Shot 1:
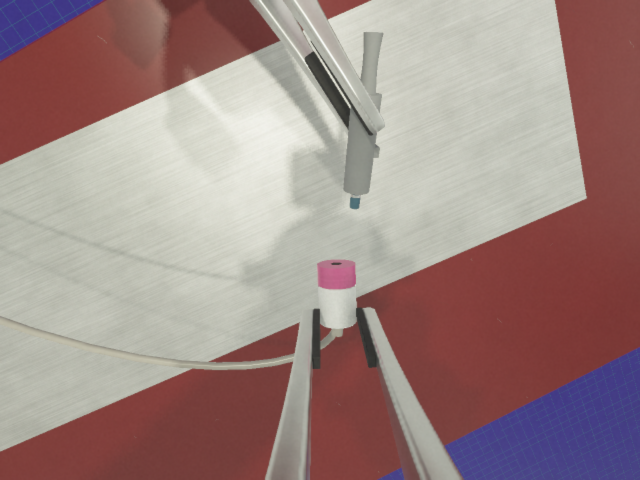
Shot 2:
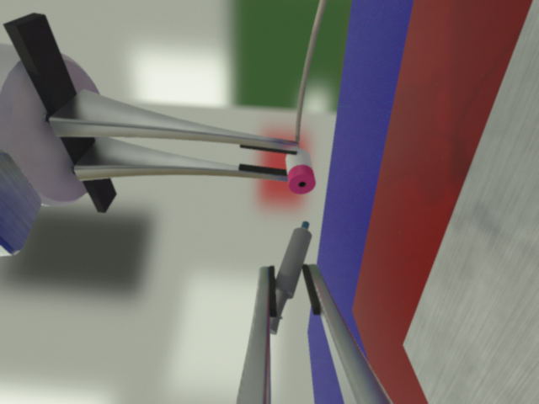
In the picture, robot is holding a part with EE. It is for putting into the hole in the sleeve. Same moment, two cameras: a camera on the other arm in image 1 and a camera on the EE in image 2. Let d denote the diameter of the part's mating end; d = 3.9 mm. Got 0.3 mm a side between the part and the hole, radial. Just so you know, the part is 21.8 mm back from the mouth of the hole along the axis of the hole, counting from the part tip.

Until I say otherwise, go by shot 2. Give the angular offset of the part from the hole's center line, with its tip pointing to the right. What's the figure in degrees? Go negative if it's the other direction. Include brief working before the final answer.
Tip at (306, 223)
50 mm back along its center line: (275, 314)
If it were straight, that would be at (321, 320)
The difference has a component of 45.0 px to the left
At about 2.47 px/mm, that's 45.0 / 2.47 = 18.2 mm
Its back end leans asin(18.2 / 50) = 21° that way, so its tip points to the right
=> 21
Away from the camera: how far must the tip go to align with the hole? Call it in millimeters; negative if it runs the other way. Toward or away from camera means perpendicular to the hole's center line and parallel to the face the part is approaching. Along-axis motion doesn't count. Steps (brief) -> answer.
Shot 2: tip at (306, 223), hole at (302, 184)
Shot 1: tip at (354, 207), hole at (336, 263)
Let g be the gap along the axis, d the offset away from shot 2's camera, and s the offset to the right in shot 2
s ≈ -1.3 mm
In shot 2 it looks 20.4 mm out along the axis: 0.68 g + 0.73 d = 20.4
In shot 1 it looks 21.5 mm out along the axis: 0.97 g + 0.09 d + 0.22 s = 21.5
Solving: g = 21.7 mm, d = 7.7 mm
=> -7.7
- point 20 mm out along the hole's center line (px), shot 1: (334, 213)
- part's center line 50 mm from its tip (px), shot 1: (370, 58)
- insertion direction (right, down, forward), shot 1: [0.04, 0.98, 0.17]
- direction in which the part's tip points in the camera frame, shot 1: [-0.05, 0.86, 0.51]
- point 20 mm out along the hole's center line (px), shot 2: (306, 210)
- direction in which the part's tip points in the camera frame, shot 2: [0.33, -0.70, 0.63]
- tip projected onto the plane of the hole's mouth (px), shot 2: (301, 194)
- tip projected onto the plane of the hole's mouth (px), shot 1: (355, 262)
